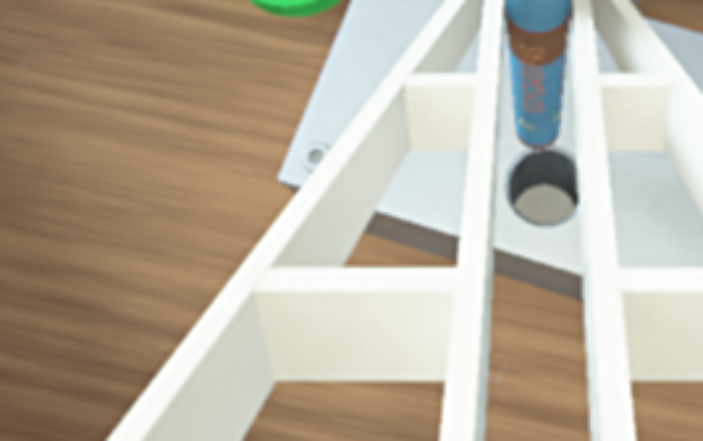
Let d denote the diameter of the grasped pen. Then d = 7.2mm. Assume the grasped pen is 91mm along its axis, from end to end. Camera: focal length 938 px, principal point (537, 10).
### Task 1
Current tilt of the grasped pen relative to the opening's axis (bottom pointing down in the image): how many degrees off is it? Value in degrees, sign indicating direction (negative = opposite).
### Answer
-1
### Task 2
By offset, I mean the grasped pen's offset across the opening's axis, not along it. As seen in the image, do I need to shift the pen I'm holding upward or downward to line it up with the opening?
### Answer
downward
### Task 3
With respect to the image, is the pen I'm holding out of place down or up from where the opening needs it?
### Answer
up
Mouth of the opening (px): (546, 184)
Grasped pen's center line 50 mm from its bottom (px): (537, 56)
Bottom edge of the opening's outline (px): (546, 222)
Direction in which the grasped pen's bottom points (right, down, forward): [0.00, 0.37, 0.93]
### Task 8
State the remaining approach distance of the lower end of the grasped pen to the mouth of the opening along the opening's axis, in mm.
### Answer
Can't tell exactly from nearly end-on: roughly 0 to 12 mm. A side view would help.
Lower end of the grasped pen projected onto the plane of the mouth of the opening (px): (537, 158)
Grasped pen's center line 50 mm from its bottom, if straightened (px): (539, 50)
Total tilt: 1°
